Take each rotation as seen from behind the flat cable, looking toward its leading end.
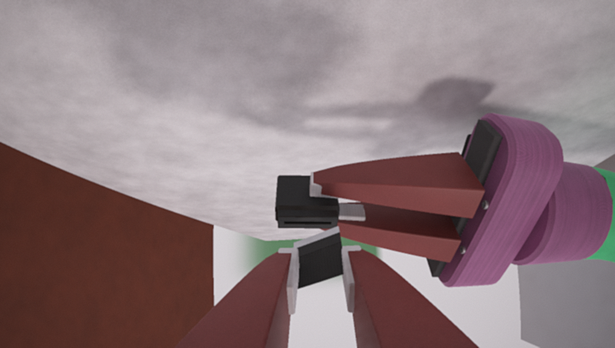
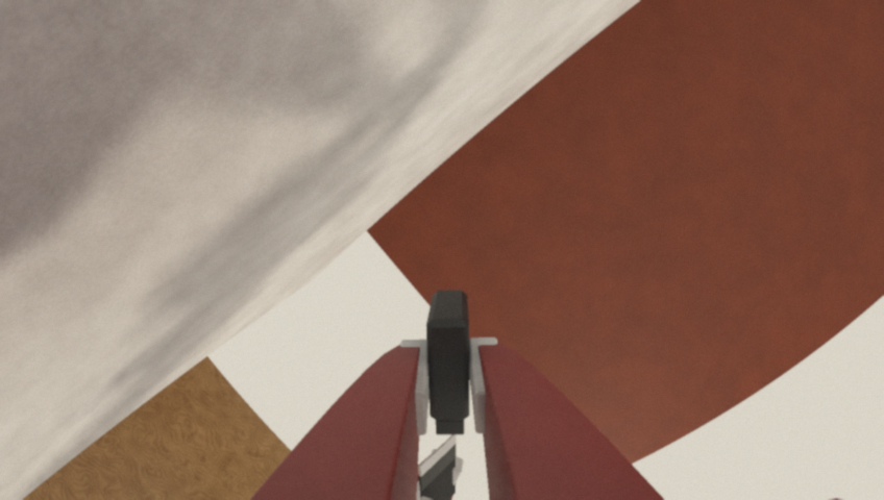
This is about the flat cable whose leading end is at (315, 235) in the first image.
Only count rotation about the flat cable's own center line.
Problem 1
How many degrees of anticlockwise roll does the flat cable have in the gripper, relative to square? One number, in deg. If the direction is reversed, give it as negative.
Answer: 23.1
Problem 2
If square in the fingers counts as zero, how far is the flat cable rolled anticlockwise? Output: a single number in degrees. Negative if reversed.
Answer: 23.1
